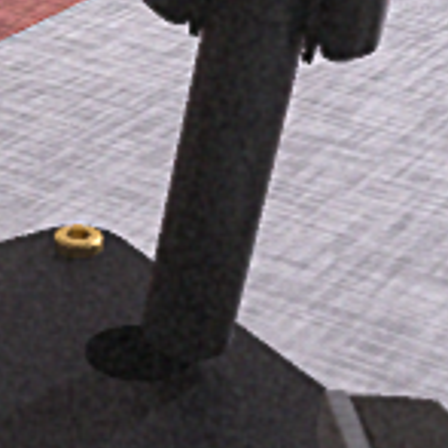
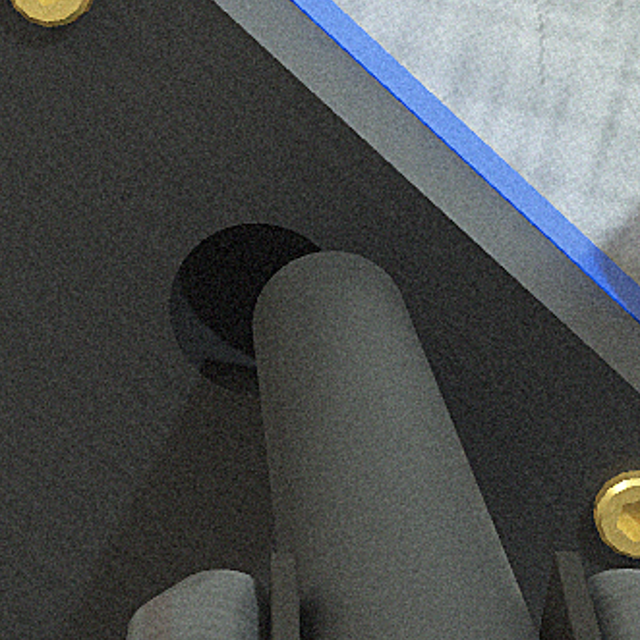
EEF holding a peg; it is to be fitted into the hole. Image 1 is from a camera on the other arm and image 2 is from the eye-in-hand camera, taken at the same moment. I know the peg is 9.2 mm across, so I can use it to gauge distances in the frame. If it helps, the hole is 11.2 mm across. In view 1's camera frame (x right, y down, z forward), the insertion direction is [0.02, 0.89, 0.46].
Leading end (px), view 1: (183, 341)
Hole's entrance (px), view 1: (138, 352)
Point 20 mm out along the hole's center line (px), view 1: (145, 175)
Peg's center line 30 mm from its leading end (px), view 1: (241, 85)
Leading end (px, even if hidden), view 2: (327, 316)
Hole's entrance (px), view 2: (257, 311)
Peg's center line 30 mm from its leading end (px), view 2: (390, 562)
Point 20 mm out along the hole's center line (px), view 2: (212, 414)
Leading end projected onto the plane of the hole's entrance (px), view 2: (329, 308)
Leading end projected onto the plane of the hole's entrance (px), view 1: (182, 358)
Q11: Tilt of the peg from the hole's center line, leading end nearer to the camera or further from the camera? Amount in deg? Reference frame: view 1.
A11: Further, 7°
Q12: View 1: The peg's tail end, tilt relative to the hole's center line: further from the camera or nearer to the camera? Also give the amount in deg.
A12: Nearer, 7°
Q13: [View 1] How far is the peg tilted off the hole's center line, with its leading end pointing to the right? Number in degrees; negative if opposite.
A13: -8
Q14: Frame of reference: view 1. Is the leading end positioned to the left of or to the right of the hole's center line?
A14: Right
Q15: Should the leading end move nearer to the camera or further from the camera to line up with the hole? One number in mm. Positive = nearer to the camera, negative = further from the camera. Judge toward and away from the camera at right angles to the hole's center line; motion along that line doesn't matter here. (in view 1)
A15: -1
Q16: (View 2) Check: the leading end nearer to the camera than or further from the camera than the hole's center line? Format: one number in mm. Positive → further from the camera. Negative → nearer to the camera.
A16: -2
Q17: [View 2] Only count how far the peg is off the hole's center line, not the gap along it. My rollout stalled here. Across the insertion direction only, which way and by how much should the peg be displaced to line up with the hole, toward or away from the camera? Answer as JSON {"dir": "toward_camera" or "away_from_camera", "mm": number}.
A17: {"dir": "away_from_camera", "mm": 2}
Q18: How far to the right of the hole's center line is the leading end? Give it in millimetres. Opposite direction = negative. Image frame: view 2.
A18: 4
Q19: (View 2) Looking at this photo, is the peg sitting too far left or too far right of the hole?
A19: It's sitting too far right.
